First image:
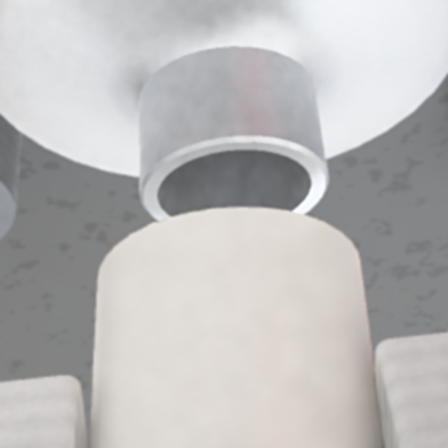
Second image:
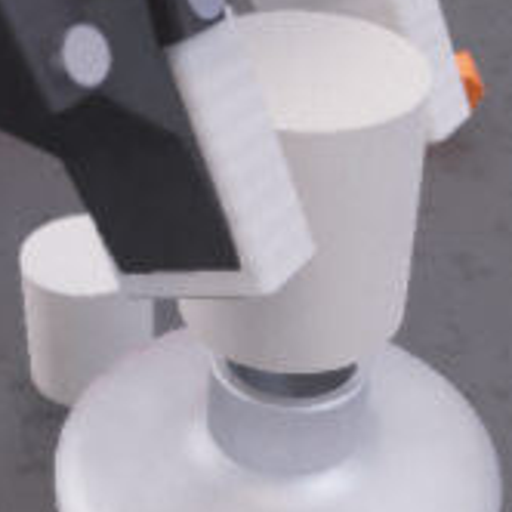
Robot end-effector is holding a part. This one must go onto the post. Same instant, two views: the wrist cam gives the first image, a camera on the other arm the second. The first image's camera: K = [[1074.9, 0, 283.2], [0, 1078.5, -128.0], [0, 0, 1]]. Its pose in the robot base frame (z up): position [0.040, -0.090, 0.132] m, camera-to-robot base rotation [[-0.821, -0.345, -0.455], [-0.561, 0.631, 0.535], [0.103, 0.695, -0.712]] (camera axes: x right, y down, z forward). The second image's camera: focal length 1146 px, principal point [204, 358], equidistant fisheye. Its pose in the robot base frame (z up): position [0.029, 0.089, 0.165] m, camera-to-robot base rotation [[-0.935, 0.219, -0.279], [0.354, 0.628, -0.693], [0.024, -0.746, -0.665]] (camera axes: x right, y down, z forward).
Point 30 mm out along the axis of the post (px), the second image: [311, 138]
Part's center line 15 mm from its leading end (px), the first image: [236, 432]
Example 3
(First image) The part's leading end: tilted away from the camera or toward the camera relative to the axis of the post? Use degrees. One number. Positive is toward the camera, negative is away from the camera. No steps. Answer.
-1
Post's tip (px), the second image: [291, 351]
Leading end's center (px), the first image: [230, 273]
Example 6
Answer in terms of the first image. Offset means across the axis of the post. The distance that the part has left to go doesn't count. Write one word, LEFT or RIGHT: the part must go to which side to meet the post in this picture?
RIGHT
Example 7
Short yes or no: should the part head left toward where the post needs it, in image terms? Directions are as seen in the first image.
No
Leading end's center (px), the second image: [291, 298]
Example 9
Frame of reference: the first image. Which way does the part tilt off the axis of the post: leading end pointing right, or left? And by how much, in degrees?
Right, 1 deg
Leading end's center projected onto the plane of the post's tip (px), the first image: [224, 192]
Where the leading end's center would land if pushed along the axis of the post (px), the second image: [285, 356]
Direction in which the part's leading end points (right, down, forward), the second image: [0.01, 0.74, 0.67]
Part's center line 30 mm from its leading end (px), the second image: [301, 67]
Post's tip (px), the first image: [235, 191]
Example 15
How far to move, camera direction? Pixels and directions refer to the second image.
1.0 mm away from the camera.
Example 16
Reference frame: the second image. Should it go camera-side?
No.
